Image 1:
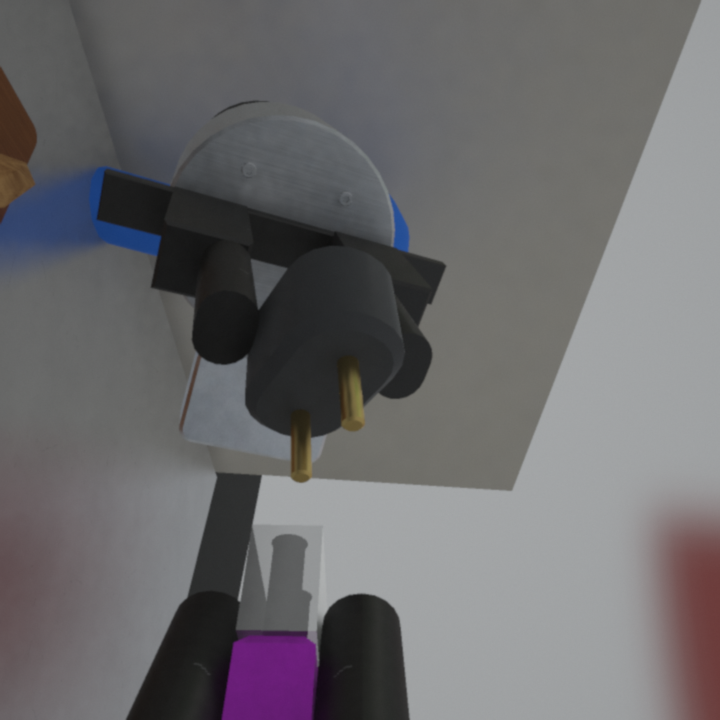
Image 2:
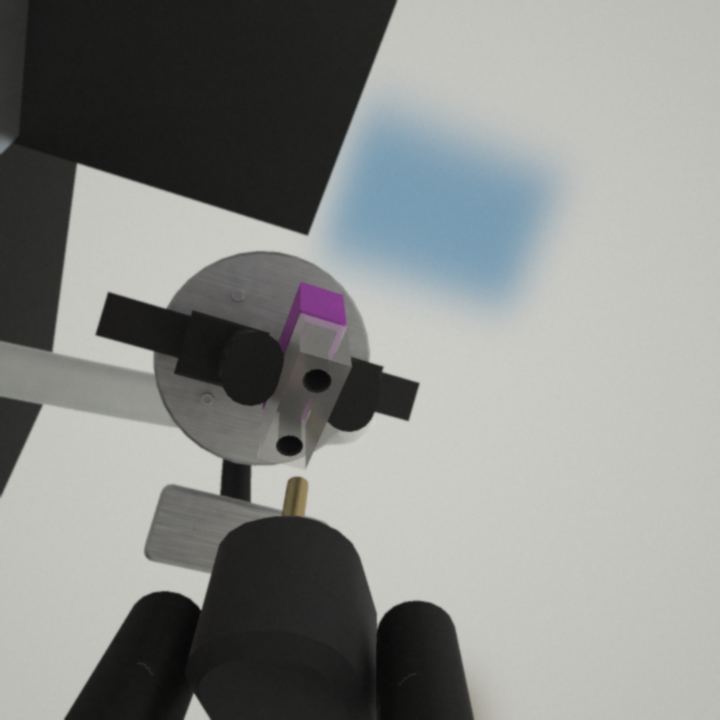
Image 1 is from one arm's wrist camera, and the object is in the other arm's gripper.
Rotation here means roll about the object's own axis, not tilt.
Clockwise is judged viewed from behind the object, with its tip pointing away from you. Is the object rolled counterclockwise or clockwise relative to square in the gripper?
counterclockwise
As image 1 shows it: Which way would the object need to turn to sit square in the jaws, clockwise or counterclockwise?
counterclockwise
